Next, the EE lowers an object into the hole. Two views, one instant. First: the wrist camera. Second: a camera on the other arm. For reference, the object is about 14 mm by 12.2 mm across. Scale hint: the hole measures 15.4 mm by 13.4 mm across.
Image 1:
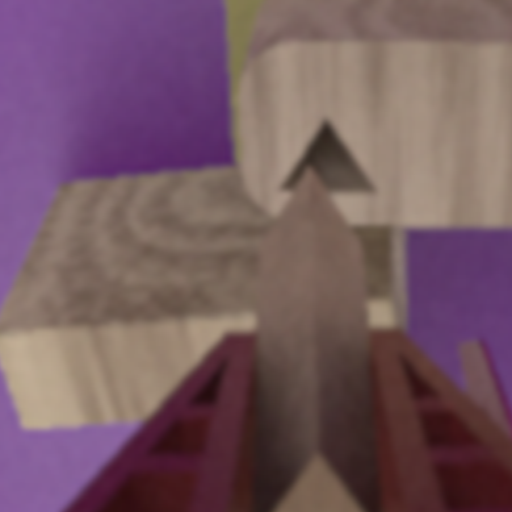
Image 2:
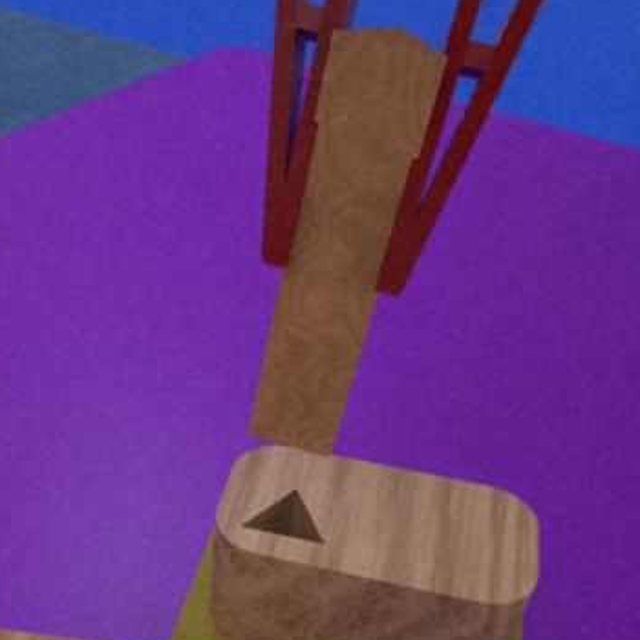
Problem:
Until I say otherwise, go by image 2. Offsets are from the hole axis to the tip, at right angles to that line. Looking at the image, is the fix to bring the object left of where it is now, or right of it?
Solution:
The fix is to bring it right.
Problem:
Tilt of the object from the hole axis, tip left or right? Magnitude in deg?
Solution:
5° left
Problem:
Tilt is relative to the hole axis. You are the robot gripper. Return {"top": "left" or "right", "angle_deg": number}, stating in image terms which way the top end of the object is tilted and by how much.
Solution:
{"top": "right", "angle_deg": 5}
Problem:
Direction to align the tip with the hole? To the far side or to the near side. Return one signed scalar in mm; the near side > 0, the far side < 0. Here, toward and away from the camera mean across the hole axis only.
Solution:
2.4
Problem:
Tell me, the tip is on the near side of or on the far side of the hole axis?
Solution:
far side
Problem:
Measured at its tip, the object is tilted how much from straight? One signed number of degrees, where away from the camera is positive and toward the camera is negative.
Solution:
-5°
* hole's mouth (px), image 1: (327, 167)
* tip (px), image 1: (310, 218)
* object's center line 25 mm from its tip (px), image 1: (313, 323)
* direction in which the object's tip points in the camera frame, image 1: [-0.03, -0.39, 0.92]
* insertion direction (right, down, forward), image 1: [0.05, -0.47, 0.88]
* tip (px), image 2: (293, 434)
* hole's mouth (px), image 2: (287, 519)
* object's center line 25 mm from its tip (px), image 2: (329, 290)
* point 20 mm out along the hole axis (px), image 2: (301, 427)
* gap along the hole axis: 16.7 mm
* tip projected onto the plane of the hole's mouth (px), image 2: (282, 509)
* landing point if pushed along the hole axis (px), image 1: (317, 154)
